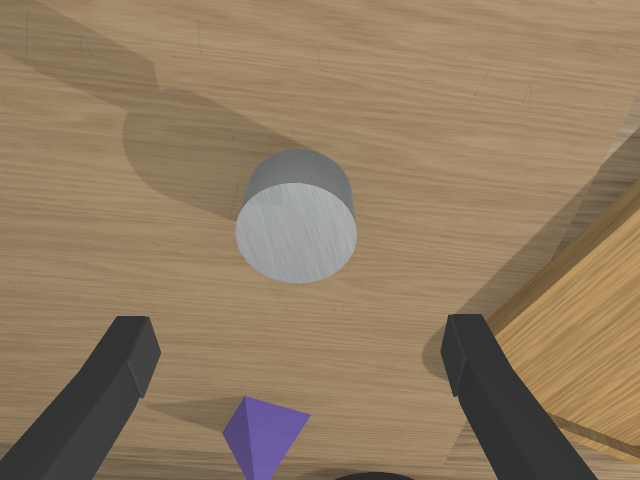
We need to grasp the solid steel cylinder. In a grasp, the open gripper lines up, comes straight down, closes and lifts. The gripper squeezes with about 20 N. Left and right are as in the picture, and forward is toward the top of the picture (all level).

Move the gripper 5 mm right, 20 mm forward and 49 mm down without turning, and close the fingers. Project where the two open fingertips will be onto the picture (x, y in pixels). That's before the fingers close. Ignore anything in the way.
(200, 197) and (435, 195)

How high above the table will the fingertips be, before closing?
18 mm

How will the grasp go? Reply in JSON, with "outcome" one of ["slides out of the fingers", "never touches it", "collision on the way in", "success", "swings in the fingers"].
{"outcome": "success"}
